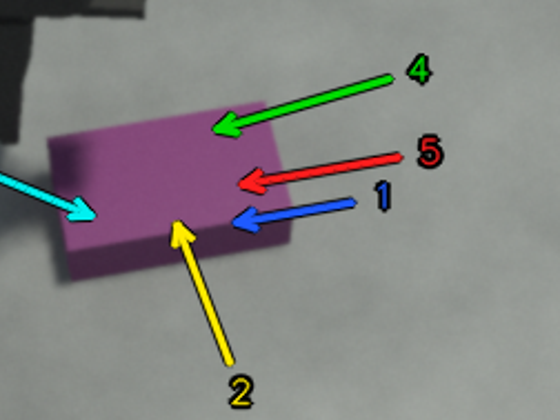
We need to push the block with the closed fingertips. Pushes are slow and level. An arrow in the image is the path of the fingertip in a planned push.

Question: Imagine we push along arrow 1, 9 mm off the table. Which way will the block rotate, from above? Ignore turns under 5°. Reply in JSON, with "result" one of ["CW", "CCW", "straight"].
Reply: {"result": "CW"}

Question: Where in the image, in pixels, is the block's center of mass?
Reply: (168, 191)

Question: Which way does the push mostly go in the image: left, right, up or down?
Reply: left

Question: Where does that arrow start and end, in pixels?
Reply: From (351, 202) to (236, 222)
